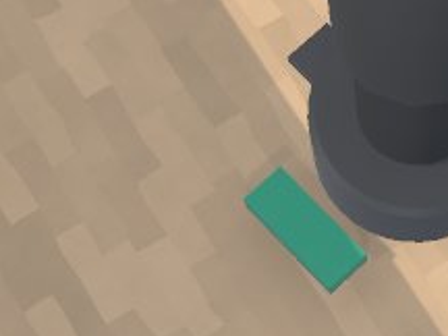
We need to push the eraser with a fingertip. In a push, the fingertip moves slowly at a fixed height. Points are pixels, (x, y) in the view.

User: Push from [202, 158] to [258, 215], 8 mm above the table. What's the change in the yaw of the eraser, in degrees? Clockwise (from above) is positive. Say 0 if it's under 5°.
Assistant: -10
